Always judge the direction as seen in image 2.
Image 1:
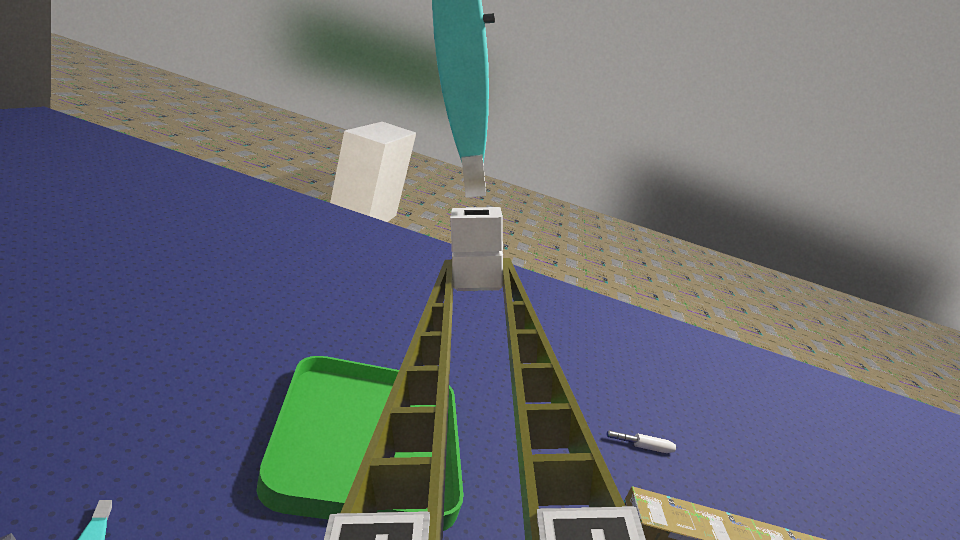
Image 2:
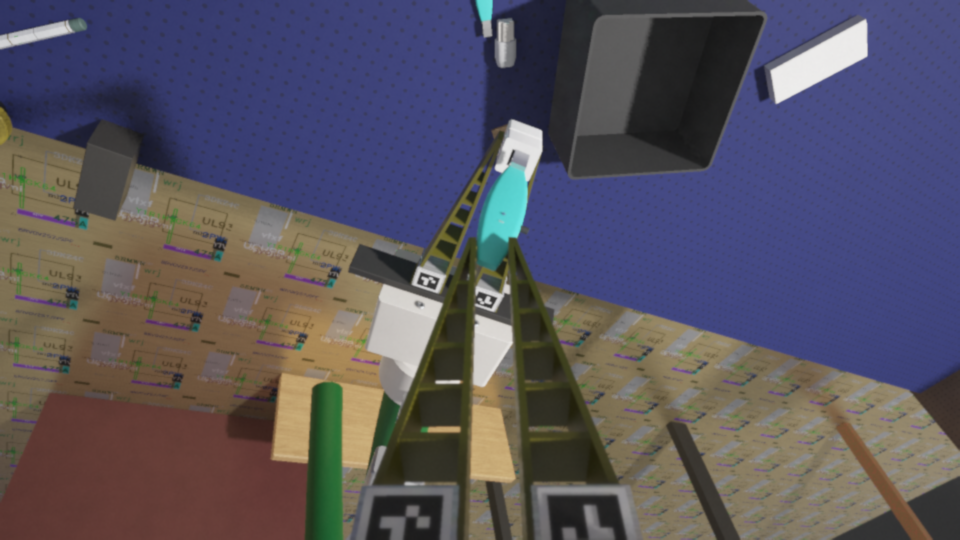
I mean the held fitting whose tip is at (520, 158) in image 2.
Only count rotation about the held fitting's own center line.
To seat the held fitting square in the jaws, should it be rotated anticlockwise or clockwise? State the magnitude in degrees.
21° anticlockwise
